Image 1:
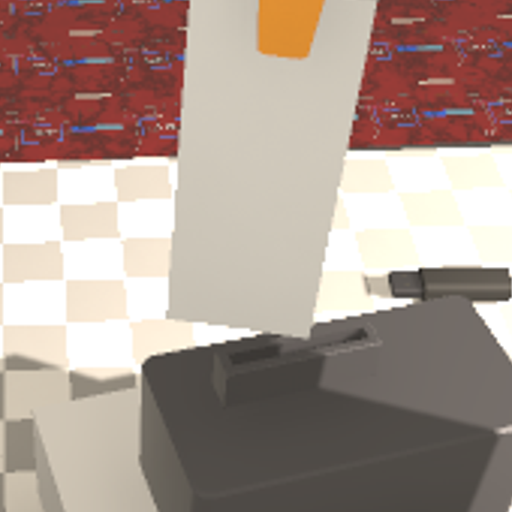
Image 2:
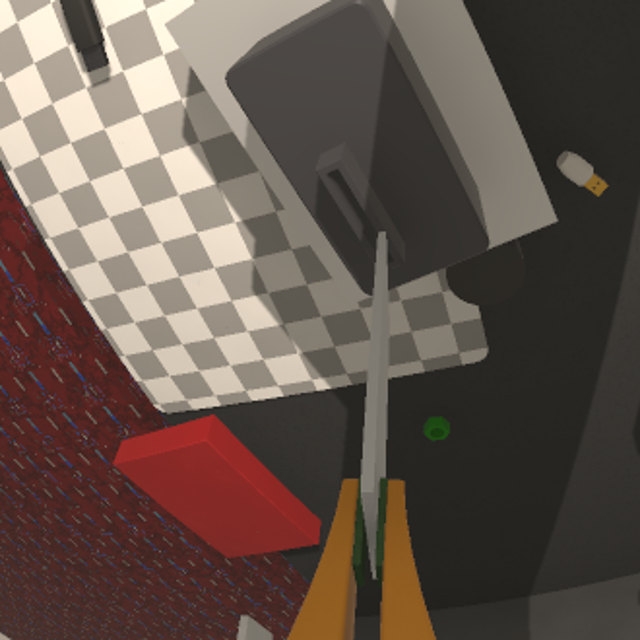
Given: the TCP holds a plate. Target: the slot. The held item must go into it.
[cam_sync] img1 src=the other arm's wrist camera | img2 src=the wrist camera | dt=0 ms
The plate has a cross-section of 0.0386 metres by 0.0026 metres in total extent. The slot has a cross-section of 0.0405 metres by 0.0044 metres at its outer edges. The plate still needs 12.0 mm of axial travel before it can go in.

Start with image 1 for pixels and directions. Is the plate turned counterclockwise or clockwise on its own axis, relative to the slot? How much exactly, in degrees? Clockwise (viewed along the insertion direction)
clockwise, 26°
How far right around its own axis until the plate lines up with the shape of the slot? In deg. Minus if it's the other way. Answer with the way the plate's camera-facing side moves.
+26
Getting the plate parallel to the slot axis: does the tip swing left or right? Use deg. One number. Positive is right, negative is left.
+1
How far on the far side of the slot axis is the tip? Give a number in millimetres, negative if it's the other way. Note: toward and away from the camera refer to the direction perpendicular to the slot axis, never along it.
-8
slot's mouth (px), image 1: (299, 346)
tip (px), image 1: (237, 325)
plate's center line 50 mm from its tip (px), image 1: (258, 175)
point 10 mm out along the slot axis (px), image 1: (303, 320)
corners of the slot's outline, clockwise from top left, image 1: (228, 354), (363, 327), (369, 337), (233, 365)
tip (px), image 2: (384, 280)
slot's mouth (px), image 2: (361, 219)
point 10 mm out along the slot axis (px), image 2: (359, 234)
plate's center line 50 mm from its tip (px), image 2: (379, 385)
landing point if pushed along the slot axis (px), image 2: (385, 261)
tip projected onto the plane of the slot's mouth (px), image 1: (233, 357)
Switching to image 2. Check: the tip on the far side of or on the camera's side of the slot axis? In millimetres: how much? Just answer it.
far side, 16 mm
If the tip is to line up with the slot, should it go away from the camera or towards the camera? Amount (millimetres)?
towards, 16 mm
